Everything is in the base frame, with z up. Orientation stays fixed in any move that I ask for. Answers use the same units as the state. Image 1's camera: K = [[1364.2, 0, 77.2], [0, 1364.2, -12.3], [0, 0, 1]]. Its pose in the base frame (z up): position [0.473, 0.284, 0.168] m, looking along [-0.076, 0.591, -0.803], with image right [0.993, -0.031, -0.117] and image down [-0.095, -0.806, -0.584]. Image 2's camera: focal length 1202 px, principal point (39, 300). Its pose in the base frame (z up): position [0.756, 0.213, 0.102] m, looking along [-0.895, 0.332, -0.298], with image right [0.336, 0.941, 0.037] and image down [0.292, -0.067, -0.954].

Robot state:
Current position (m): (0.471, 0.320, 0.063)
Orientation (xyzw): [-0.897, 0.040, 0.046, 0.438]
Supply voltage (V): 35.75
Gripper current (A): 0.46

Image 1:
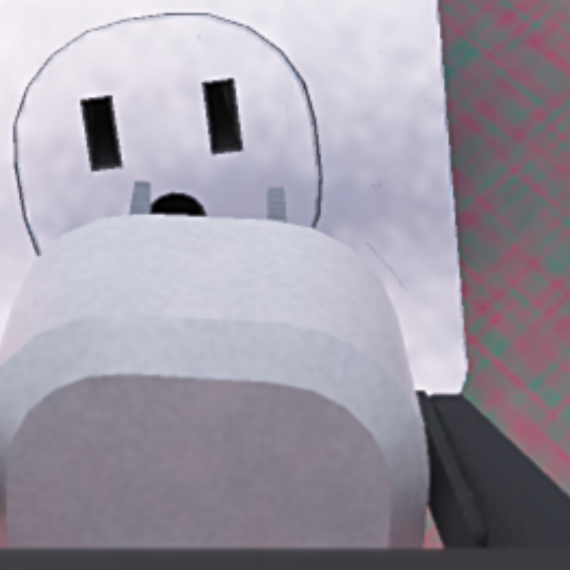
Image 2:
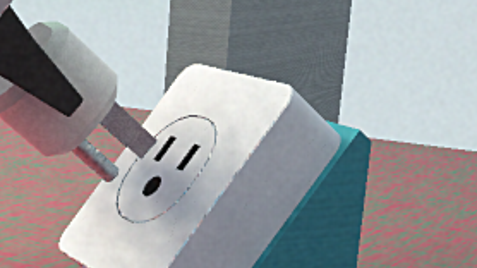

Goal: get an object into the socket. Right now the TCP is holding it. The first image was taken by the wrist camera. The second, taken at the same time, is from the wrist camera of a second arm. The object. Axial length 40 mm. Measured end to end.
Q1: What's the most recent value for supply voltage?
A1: 35.75 V
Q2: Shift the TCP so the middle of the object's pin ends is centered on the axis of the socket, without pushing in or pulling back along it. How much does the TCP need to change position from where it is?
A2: (-0.003, 0.003, 0.004)
